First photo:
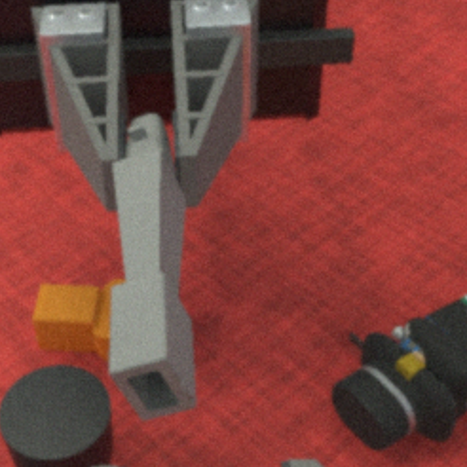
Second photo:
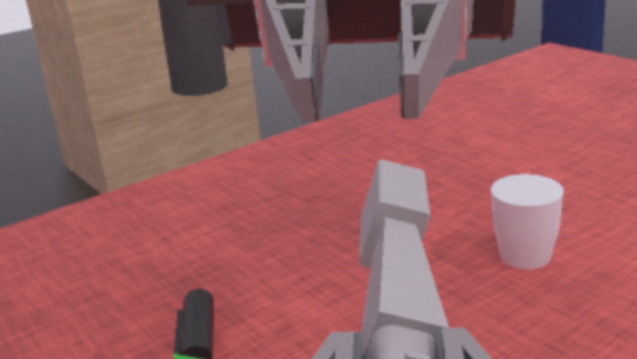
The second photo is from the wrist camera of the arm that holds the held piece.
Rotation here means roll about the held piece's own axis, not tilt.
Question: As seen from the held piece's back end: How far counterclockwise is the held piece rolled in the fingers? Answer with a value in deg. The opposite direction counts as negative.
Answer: -19
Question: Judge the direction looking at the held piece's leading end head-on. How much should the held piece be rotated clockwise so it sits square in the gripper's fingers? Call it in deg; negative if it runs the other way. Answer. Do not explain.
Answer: 19
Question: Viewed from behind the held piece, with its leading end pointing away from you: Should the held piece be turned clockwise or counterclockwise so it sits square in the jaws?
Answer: Counterclockwise
